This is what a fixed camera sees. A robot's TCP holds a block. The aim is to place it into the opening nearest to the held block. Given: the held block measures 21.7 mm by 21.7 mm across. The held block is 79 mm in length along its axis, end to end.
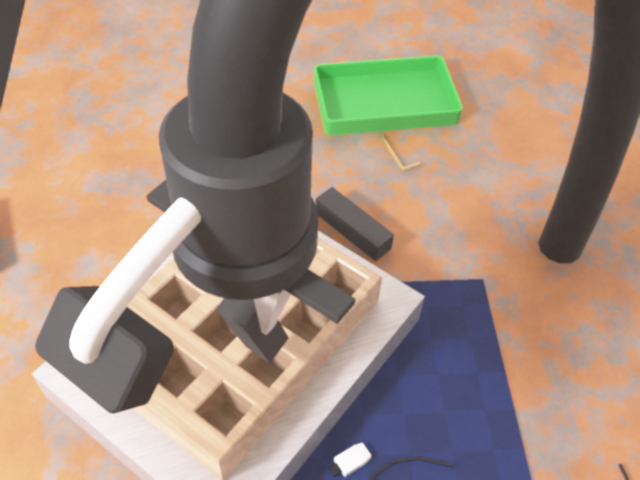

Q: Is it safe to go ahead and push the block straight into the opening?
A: Not yet. Tilt the block's top 10° right and 12° to the far side, pivoting on its bottom. Then push it straight in.
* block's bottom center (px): [267, 342]
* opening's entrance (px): [266, 361]
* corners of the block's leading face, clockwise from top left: [264, 321], [289, 338], [270, 364], [245, 346]
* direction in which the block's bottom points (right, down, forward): [0.13, 0.41, 0.90]
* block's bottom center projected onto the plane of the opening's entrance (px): [268, 359]
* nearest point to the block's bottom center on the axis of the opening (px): [265, 344]
